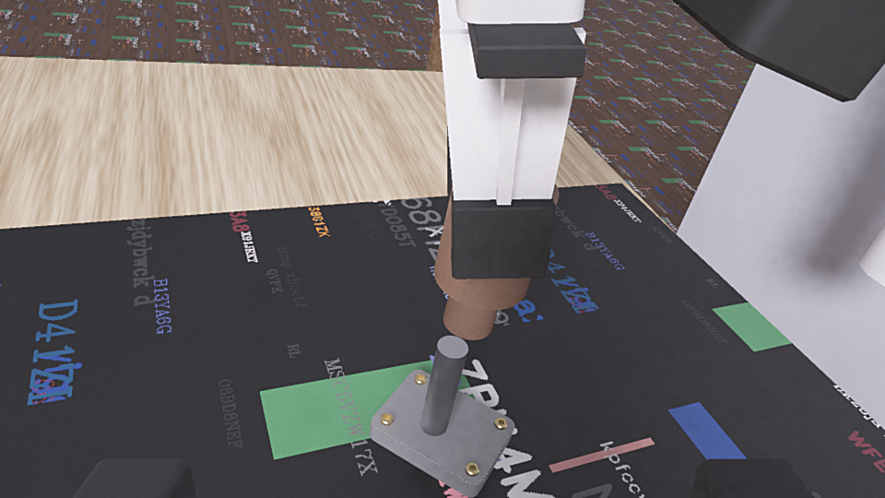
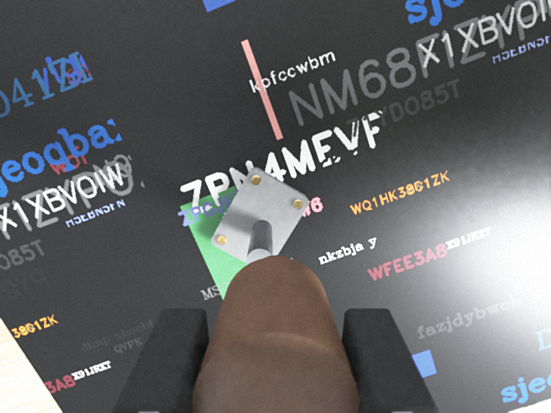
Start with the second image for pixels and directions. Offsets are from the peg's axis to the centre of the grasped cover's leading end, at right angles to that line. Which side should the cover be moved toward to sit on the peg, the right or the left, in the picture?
left

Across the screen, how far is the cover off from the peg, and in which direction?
6 mm to the right

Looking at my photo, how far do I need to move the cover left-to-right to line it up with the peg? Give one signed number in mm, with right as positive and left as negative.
-6 mm

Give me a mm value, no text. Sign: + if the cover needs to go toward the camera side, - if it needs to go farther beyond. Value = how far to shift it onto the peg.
-2

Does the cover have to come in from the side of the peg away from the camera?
No
